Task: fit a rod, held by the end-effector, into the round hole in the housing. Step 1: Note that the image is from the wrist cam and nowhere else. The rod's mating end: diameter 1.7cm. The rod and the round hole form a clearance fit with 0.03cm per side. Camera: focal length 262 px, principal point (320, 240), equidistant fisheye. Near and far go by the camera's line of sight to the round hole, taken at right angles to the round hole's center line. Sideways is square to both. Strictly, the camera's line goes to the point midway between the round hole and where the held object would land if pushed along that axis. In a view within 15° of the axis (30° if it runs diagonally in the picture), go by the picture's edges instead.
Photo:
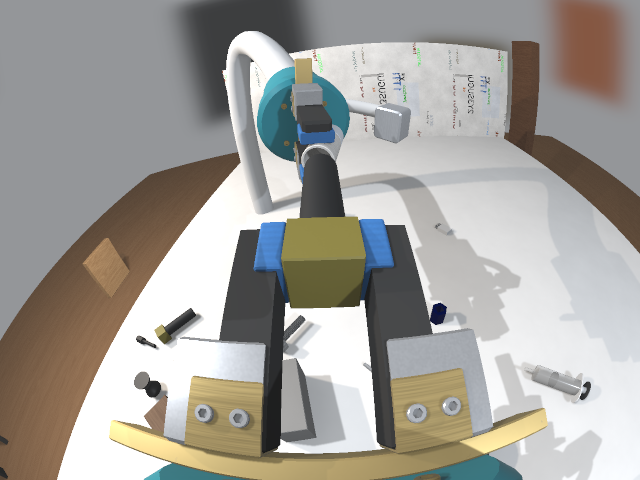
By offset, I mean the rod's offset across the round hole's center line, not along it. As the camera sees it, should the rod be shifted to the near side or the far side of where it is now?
the far side

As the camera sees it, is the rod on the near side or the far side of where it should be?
the near side

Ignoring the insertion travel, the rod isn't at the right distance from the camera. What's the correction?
Move it farther from the camera.

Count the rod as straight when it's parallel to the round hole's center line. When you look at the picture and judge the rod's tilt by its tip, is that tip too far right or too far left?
The tip is too far left.

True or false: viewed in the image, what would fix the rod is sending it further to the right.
False
